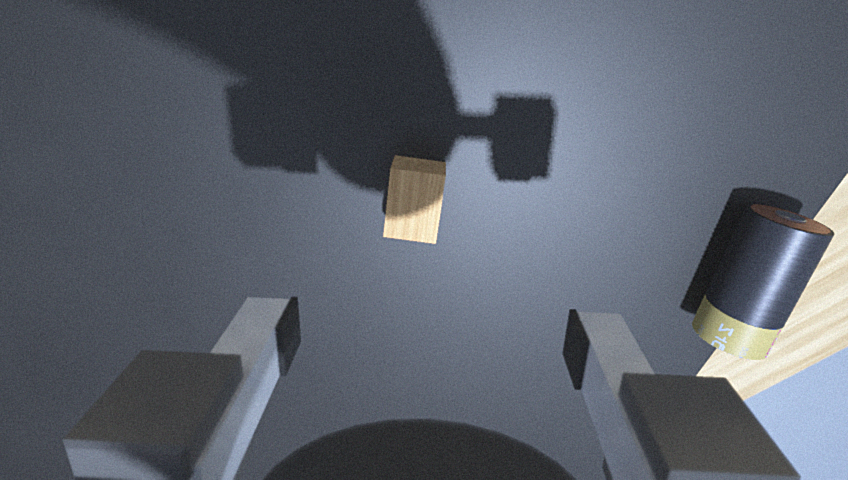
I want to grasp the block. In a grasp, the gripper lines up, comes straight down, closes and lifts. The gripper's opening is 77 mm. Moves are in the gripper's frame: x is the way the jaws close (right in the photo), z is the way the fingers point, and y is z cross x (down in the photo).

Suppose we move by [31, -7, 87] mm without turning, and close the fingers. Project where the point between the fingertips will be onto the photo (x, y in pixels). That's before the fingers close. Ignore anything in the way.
[508, 205]

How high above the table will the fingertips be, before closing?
12 mm

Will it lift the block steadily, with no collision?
No.

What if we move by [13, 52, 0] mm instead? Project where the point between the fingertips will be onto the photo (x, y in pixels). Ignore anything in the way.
[465, 462]

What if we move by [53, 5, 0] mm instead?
[614, 346]

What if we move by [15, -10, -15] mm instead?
[489, 326]

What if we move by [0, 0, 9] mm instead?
[432, 308]

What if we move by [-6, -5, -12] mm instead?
[408, 330]

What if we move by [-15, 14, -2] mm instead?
[379, 365]

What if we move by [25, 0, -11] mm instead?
[523, 351]
